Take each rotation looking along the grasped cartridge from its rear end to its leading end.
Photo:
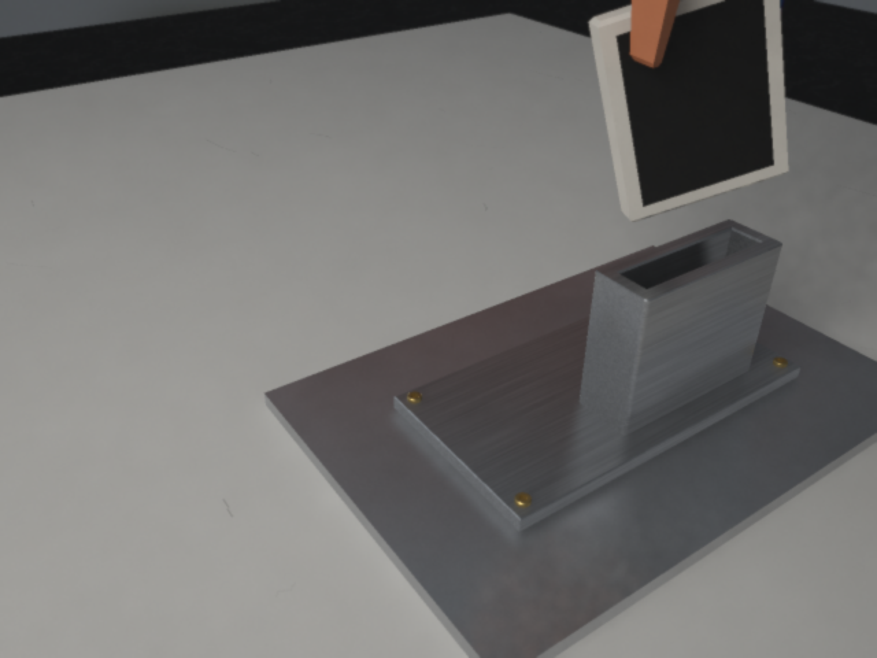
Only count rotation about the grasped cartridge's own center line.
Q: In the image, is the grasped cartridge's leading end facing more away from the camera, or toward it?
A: away
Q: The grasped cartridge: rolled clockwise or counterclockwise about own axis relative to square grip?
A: clockwise
